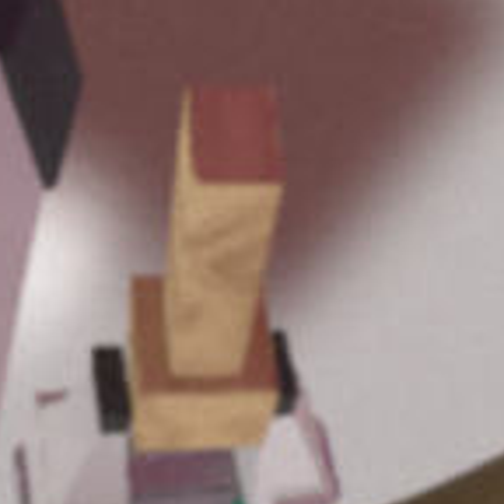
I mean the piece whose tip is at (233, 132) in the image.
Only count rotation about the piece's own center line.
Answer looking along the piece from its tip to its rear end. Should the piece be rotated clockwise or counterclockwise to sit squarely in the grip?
Counterclockwise
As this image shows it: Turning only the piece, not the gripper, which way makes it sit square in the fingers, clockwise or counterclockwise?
Counterclockwise
